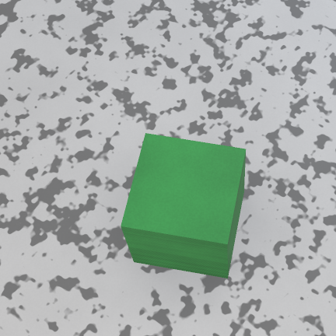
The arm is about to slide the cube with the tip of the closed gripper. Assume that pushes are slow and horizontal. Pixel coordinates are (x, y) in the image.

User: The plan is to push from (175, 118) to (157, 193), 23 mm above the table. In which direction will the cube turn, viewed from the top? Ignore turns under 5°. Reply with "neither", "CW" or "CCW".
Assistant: CCW
